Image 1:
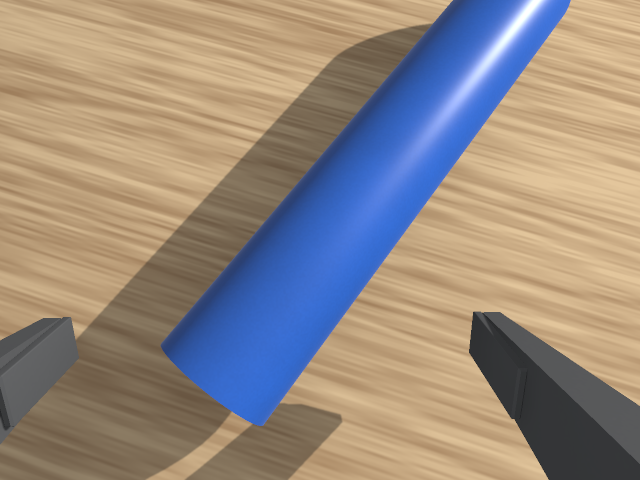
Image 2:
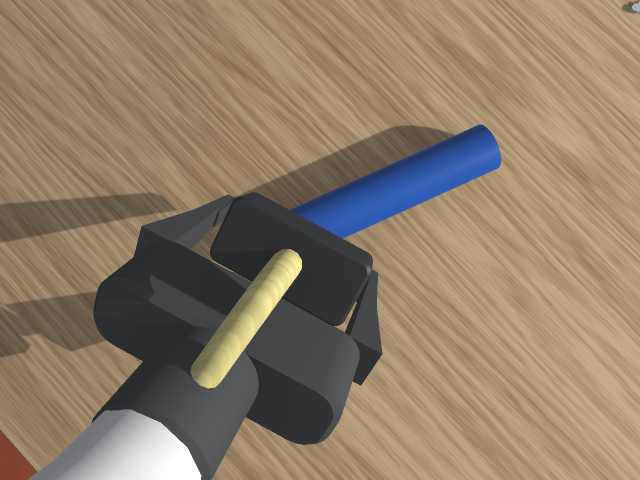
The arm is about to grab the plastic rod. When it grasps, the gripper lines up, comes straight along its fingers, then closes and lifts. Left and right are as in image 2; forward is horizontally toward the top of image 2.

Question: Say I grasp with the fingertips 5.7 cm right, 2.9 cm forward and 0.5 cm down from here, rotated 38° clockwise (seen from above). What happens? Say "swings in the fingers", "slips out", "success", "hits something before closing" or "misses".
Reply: success
